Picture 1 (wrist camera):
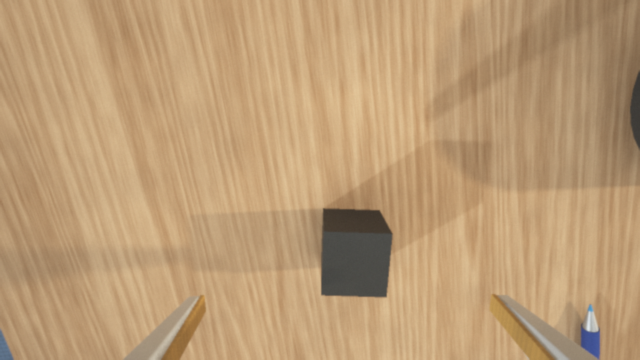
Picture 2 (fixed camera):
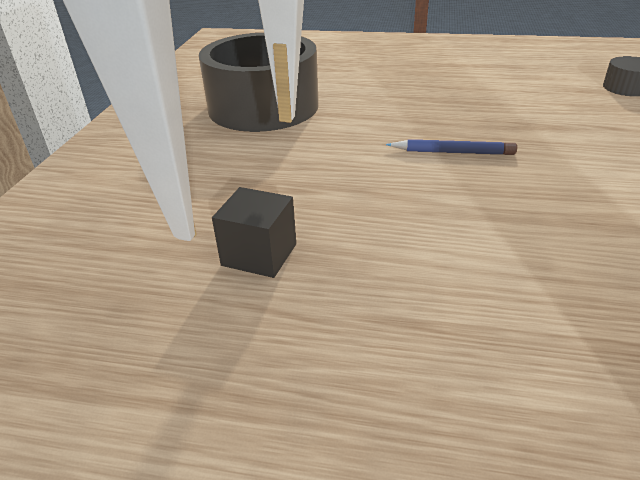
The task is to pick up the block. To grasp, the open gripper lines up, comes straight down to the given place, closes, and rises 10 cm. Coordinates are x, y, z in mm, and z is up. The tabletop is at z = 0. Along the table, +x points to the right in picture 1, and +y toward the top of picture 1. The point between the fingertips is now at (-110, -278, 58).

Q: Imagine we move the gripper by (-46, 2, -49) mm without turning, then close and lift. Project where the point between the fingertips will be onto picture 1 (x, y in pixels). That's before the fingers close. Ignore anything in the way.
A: (251, 241)

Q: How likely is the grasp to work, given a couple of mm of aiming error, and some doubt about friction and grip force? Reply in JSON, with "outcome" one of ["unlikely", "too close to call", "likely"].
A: {"outcome": "unlikely"}

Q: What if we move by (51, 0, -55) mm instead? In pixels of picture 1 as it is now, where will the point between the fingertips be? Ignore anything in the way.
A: (432, 240)
